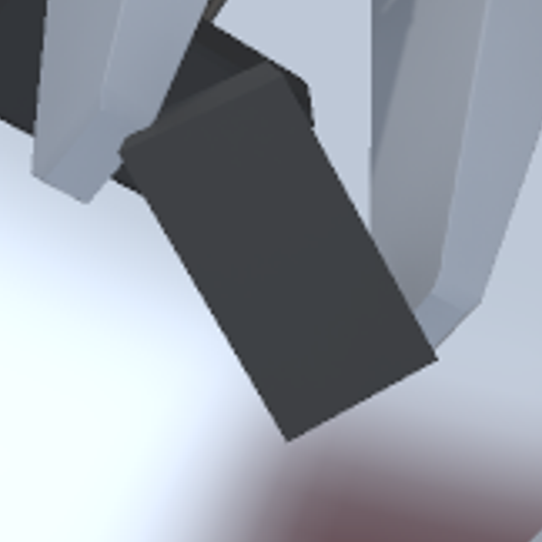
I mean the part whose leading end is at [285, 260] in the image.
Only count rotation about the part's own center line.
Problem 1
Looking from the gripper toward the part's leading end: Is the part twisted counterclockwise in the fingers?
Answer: Yes
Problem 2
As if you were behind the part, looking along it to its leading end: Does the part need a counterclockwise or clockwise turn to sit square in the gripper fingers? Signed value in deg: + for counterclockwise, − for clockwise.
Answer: -30
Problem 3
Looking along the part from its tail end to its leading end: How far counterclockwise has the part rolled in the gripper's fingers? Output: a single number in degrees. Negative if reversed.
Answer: 30
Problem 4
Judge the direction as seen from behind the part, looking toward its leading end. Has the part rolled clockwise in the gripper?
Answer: No
